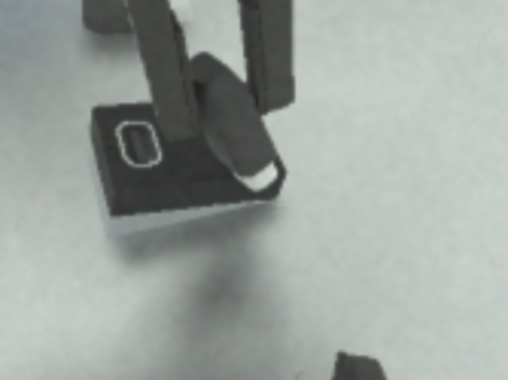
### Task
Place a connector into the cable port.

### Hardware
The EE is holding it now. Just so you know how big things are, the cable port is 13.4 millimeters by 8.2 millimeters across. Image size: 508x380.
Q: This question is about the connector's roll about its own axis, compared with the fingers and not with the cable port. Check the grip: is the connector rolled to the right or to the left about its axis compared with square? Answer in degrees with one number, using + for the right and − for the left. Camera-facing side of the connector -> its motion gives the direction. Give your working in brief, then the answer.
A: Across its leading end, its midline runs from [240, 180] to [265, 161]
Square in the fingers, that would run from [238, 177] to [267, 163]
So it's rolled about 17° to the right
Final answer: 17
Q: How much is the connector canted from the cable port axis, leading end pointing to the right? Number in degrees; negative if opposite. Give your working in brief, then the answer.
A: Leading end at [252, 170]
30 mm back along its center line: [210, 80]
If it were straight, that would be at [285, 78]
The difference has a component of 71.8 px to the left
At about 4.77 px/mm, that's 71.8 / 4.77 = 15.1 mm
Its rear end leans asin(15.1 / 30) = 30° that way, so its leading end points to the right
Final answer: 30
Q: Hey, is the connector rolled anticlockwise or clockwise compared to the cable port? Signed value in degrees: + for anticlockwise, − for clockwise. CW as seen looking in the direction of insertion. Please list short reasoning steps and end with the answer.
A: Across its leading end, its midline runs from [240, 180] to [265, 161]
Matched to the cable port, that would run from [238, 177] to [267, 163]
So it's rolled about 17° anticlockwise
Final answer: 17
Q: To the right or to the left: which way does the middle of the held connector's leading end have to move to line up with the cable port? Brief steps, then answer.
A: Leading end at [252, 170], cable port at [138, 143]
Gap along the axis ≈ 5.0 mm
Pushed straight in, it lands at [248, 183]
Its miss has a component of 116.2 px to the right
Scale that way ≈ 4.11 px/mm
Offset = 116.2 / 4.11 = 28.3 mm
Final answer: left
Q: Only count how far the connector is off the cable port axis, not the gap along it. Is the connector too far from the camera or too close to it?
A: Too close to the camera, by 3.3 mm.
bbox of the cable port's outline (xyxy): [119, 123, 158, 164]
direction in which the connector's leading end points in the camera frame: [0.39, 0.71, 0.58]
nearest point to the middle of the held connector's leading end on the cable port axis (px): [141, 129]
